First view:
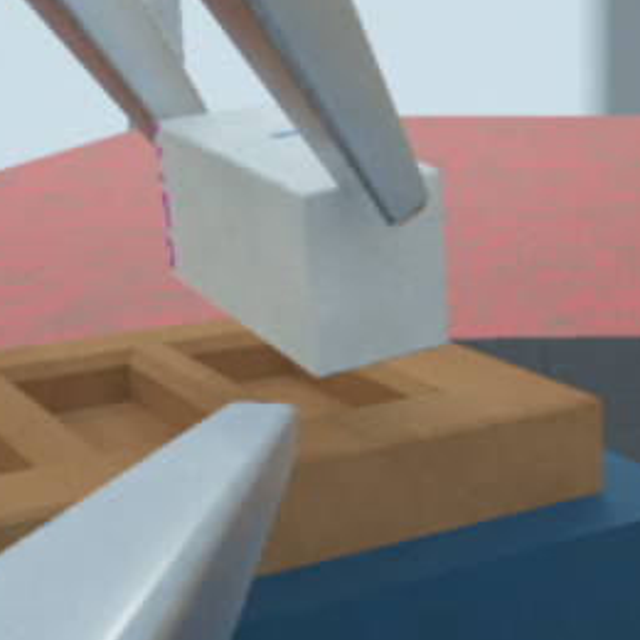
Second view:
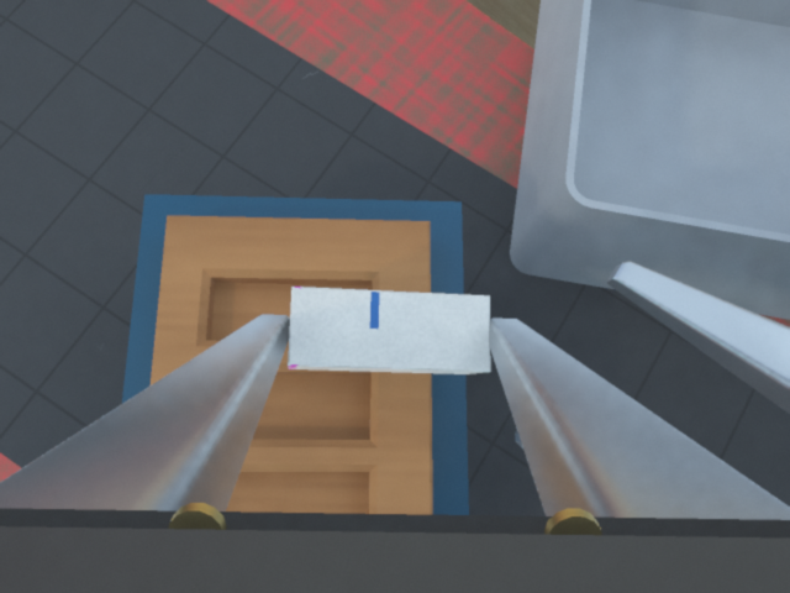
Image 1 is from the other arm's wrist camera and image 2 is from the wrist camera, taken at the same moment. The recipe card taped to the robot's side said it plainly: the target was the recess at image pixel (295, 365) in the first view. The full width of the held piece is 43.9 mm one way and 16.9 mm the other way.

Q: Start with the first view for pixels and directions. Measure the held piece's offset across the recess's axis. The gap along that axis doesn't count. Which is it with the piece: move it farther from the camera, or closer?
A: Move it farther from the camera, 26.2 mm.
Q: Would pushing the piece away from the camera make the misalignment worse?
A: No
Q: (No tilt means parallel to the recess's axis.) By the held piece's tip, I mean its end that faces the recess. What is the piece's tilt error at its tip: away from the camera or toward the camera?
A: The tip is off by 7.5° away from the camera.
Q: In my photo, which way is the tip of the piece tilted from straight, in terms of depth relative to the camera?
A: Away from the camera
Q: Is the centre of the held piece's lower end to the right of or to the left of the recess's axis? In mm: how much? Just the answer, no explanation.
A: Right, 1.0 mm
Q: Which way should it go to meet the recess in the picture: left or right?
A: Left
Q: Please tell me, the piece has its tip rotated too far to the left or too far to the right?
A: Too far to the right.
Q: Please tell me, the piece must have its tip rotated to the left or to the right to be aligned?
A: To the left.
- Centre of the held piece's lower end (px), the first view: (300, 309)
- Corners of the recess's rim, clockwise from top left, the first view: (179, 343), (284, 328), (426, 390), (308, 412)
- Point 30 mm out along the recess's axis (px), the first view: (285, 158)
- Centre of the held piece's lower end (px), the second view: (379, 337)
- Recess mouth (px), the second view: (289, 308)
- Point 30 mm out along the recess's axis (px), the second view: (275, 279)
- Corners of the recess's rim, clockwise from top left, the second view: (209, 275), (372, 278), (371, 341), (204, 339)
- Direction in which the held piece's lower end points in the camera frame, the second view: [-0.15, 0.16, 0.98]
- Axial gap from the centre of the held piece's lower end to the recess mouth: 14.1 mm
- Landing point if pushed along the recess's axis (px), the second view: (378, 346)
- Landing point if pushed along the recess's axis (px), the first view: (305, 417)
